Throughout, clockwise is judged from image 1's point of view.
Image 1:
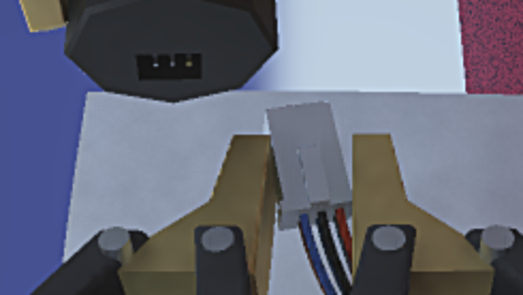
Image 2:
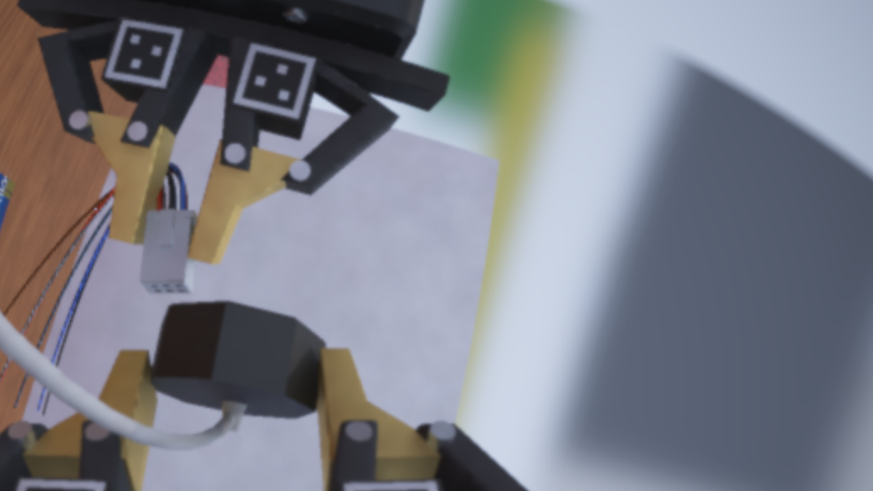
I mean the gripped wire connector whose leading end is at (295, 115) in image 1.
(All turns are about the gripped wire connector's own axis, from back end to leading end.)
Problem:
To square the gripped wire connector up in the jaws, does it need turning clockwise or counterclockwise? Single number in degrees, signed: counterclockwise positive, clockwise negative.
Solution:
9.0
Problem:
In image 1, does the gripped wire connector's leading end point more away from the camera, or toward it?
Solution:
away
